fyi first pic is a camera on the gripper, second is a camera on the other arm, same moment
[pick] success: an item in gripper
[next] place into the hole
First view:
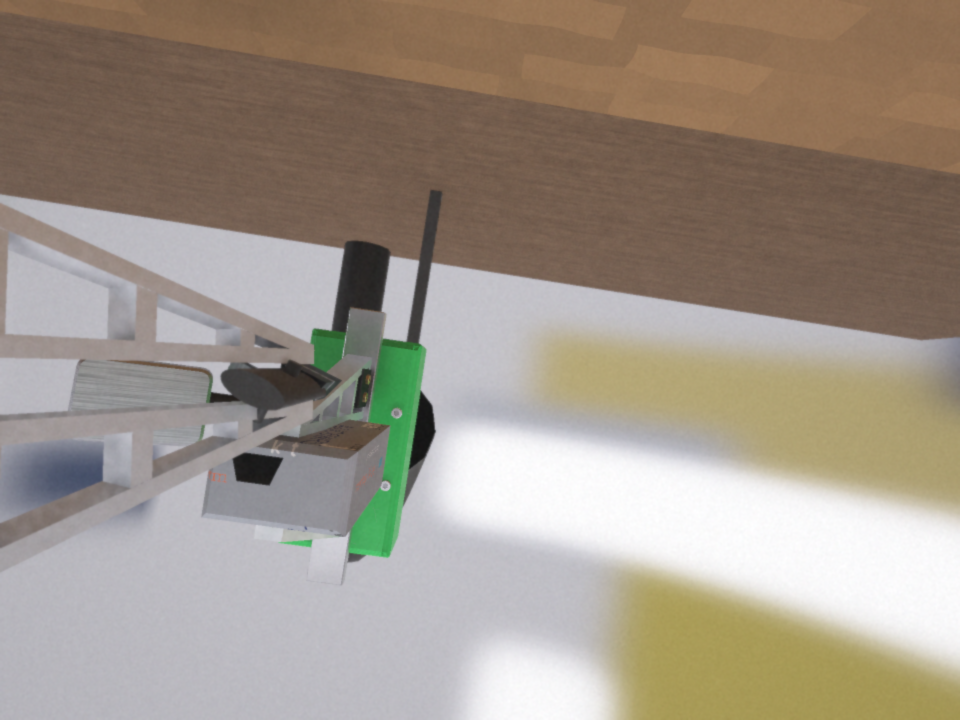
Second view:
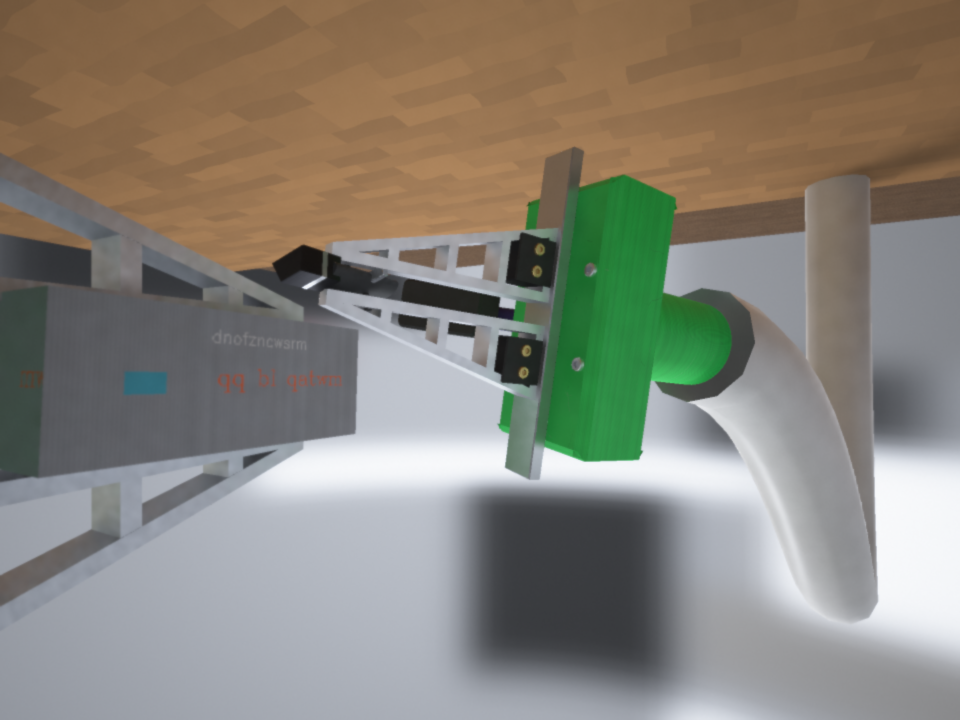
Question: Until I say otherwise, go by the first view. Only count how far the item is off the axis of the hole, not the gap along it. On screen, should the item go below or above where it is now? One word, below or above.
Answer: below
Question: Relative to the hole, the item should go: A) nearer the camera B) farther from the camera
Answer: B
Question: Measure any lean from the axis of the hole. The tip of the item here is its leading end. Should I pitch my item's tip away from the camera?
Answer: Yes.
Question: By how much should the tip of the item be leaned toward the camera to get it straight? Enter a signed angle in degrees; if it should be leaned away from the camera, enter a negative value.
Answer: -2°
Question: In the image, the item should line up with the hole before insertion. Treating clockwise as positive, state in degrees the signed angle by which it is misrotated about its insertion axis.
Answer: +18°
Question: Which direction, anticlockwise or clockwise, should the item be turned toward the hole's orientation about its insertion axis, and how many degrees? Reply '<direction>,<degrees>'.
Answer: anticlockwise,18
